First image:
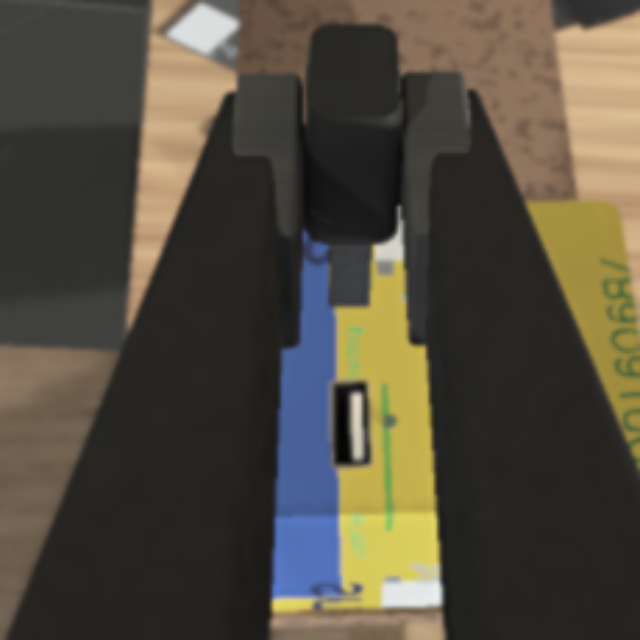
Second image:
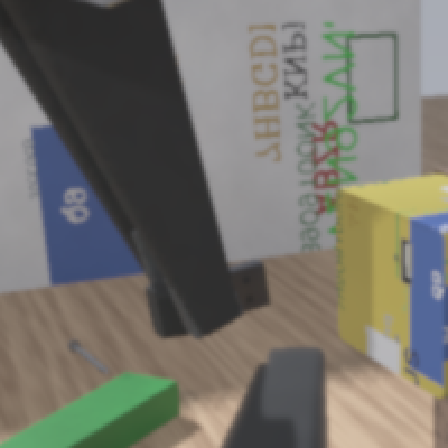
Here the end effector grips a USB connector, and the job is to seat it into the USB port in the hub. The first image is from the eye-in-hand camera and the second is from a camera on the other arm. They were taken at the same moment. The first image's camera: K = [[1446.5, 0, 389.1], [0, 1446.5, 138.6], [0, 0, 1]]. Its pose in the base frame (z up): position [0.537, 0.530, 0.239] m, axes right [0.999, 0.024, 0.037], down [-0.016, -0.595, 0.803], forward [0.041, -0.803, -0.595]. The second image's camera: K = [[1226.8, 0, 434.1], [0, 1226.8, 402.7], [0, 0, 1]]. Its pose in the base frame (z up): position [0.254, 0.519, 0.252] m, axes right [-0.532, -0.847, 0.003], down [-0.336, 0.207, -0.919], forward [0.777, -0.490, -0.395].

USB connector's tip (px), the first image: (349, 264)
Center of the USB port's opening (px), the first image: (350, 423)
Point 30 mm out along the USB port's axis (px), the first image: (349, 313)
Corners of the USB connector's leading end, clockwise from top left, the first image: (328, 223), (368, 223), (370, 308), (328, 308)
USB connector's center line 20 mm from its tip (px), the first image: (352, 143)
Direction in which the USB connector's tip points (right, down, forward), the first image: [-0.04, 0.68, 0.73]
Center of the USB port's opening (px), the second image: (406, 262)
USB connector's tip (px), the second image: (264, 281)
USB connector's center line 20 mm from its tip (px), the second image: (193, 301)
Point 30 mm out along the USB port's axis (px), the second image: (311, 279)
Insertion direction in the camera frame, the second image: [0.84, -0.21, 0.50]
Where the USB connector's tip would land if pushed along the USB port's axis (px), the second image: (406, 256)
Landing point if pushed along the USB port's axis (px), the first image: (351, 433)
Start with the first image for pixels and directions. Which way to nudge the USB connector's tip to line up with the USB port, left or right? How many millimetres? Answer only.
0.1 mm left
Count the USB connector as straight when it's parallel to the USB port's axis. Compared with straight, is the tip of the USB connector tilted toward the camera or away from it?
The tip is tilted 6° toward the camera.
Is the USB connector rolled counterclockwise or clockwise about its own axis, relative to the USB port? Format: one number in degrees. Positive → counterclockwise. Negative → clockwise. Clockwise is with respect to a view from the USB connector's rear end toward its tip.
-1
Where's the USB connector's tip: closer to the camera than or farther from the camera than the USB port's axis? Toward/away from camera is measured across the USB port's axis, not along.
Closer
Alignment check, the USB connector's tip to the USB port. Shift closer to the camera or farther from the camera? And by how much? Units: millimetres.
1.6 mm farther
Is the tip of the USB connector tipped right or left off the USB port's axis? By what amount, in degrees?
2 deg left
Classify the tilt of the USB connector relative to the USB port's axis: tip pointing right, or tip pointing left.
Left
